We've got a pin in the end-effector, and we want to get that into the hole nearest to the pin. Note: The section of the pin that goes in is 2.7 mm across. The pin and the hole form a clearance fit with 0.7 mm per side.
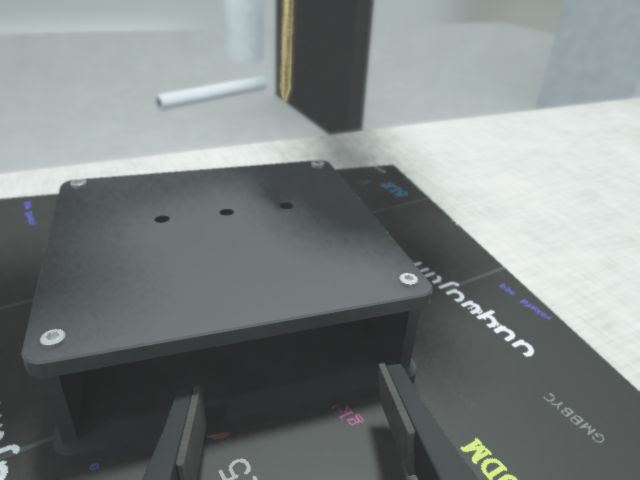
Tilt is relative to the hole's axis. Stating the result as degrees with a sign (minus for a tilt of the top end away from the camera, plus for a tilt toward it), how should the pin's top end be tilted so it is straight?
+18°
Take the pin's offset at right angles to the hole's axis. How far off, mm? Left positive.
0.9 mm
